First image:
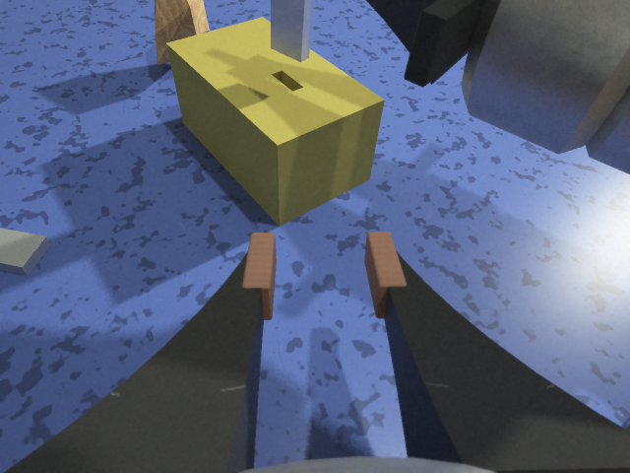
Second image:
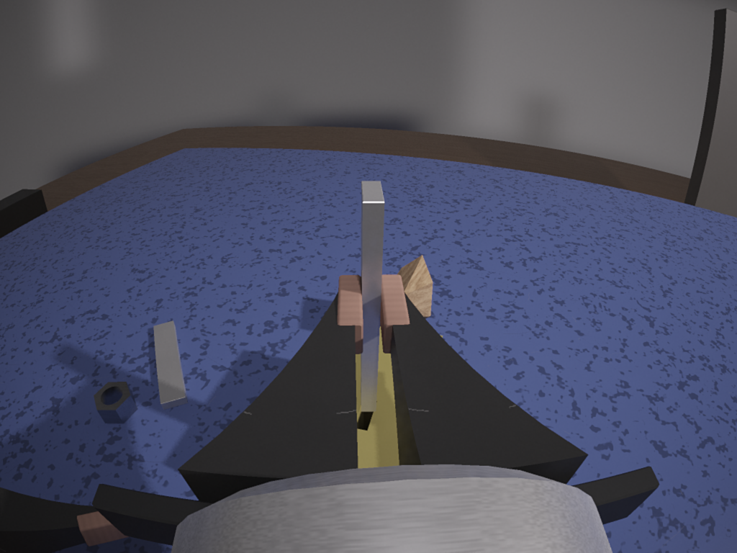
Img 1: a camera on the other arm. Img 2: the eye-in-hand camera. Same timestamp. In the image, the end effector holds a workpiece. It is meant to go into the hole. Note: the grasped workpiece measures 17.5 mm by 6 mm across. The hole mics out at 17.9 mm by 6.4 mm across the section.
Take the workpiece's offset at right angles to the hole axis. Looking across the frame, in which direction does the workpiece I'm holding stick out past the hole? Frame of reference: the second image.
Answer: To the right.

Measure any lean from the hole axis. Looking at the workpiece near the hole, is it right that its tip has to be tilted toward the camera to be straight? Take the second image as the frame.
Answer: Yes

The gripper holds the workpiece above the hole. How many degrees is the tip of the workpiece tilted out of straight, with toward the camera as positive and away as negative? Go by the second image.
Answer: -2°

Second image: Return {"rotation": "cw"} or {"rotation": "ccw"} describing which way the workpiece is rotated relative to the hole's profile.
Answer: {"rotation": "ccw"}

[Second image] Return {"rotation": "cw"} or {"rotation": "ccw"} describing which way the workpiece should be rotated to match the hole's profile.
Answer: {"rotation": "cw"}

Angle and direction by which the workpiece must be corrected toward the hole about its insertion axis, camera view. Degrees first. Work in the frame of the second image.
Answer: 16° clockwise
